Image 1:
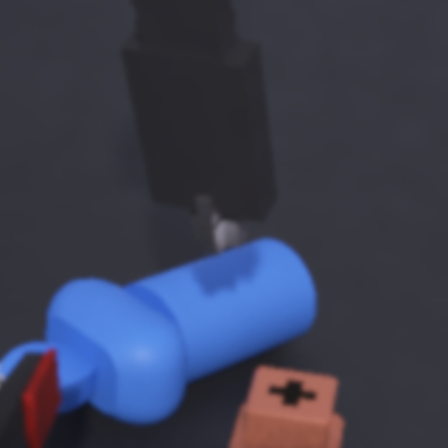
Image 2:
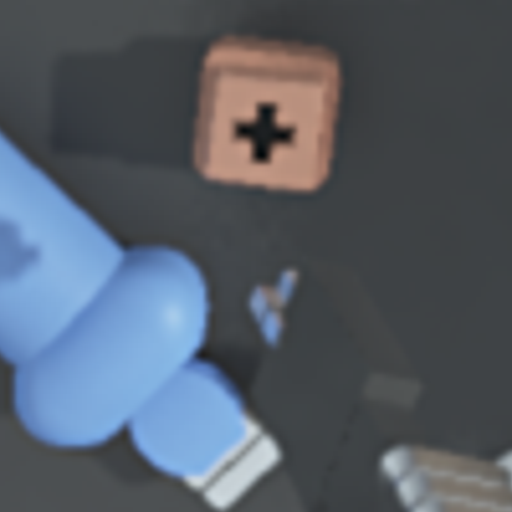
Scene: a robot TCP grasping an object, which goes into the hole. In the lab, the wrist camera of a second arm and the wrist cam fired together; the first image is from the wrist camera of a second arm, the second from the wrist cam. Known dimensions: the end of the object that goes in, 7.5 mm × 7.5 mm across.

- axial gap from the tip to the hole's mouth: 28.5 mm
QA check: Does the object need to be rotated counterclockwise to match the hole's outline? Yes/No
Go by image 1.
Yes
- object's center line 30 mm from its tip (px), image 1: [193, 71]
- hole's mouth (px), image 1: [292, 392]
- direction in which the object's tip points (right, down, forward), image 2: [-0.32, -0.56, 0.76]
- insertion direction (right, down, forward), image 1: [-0.11, 0.84, 0.53]
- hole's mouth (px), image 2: [263, 133]
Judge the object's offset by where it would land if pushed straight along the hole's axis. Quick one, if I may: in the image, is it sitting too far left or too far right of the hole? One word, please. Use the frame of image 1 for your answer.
left
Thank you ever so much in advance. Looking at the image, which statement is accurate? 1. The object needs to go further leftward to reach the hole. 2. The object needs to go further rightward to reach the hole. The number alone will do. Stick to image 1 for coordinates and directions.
2
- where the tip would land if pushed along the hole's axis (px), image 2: [288, 234]
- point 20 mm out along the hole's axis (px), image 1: [304, 286]
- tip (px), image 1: [221, 239]
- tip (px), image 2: [283, 300]
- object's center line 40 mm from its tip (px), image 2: [382, 484]
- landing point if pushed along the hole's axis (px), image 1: [209, 396]
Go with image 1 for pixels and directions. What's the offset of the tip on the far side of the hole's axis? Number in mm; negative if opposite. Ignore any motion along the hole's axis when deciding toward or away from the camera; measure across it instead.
-3.4
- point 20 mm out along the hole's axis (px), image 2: [258, 168]
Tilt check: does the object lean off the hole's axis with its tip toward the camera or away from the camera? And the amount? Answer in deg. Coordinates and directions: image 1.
away, 15°
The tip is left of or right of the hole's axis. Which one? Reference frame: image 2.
right
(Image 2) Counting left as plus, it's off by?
-2.7 mm
